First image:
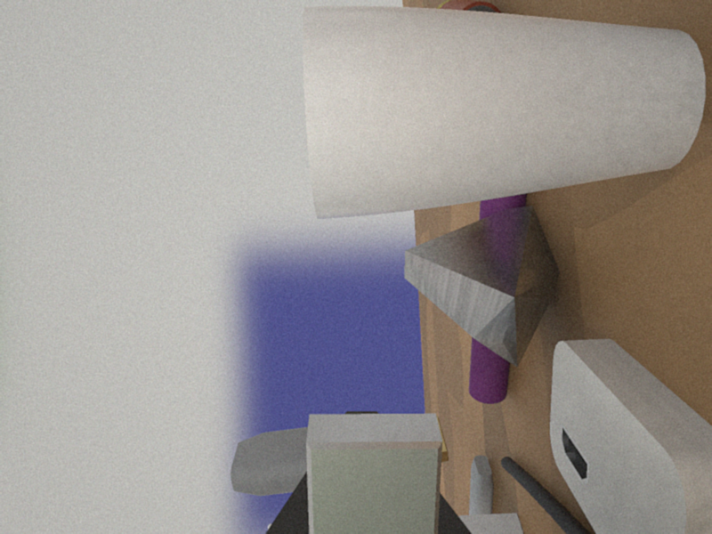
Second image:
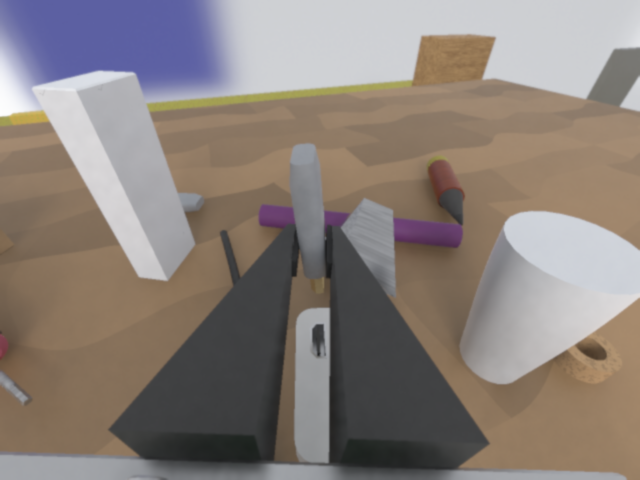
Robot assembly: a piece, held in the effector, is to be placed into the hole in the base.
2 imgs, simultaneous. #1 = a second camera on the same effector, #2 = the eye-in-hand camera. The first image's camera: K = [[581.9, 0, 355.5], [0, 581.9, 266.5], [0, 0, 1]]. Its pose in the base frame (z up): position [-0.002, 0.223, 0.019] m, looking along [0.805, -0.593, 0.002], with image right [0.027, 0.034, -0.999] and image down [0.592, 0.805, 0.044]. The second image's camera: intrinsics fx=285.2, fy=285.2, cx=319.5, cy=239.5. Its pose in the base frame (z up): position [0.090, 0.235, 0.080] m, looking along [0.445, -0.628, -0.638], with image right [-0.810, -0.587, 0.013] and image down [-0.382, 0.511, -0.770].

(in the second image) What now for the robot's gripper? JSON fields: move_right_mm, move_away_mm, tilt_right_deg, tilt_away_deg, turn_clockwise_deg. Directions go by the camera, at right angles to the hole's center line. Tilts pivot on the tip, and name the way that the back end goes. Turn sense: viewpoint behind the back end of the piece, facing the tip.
{"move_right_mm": 0.6, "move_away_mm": -8.3, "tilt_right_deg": 5, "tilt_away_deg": 0, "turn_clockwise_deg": -4}
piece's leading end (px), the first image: (443, 440)
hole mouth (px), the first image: (574, 455)
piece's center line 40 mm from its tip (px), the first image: (275, 461)
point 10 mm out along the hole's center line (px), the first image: (528, 457)
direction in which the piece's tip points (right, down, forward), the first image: [0.99, -0.13, -0.02]
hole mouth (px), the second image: (318, 339)
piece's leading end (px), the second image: (317, 279)
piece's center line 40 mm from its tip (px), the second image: (306, 184)
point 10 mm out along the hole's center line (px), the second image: (318, 325)
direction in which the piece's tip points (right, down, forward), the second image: [0.07, 0.76, 0.64]
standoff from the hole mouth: 27.5 mm
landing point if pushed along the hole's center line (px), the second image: (317, 322)
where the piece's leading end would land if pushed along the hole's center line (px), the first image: (560, 435)
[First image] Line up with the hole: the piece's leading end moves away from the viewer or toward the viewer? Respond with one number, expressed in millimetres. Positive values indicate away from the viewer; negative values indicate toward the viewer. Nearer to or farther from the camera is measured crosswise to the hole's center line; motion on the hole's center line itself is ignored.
-7.1
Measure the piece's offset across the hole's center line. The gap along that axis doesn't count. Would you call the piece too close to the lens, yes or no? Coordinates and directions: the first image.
No
